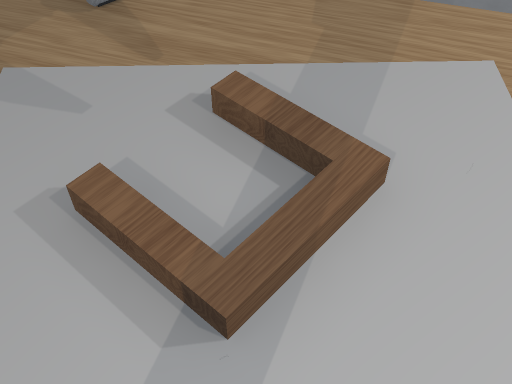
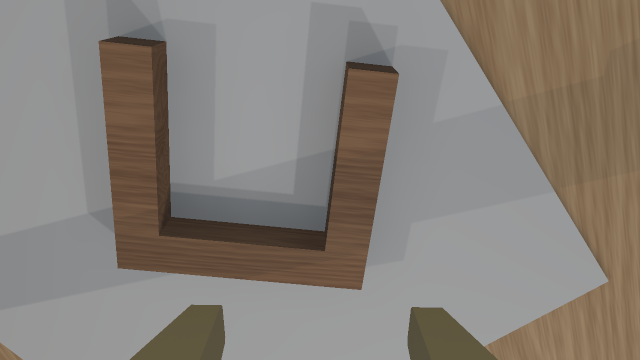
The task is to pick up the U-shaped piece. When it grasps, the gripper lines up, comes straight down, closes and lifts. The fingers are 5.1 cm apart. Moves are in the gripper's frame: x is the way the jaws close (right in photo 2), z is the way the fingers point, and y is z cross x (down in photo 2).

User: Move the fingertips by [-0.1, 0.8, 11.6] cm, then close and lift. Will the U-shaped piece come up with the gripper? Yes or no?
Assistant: No

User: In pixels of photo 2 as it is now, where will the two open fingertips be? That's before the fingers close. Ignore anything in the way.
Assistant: [267, 181] and [365, 182]

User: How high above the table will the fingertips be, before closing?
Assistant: 1.2 cm

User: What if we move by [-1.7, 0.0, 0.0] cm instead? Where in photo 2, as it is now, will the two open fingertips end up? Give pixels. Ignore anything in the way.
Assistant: [162, 321] and [348, 323]

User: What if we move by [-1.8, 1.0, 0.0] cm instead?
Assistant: [161, 348] and [341, 350]

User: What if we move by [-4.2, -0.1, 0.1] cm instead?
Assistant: [71, 314] and [256, 316]

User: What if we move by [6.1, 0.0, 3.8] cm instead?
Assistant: [419, 250] and [563, 251]

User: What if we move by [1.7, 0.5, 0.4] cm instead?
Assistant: [286, 327] and [463, 329]

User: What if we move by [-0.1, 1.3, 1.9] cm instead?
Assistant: [236, 314] and [392, 315]
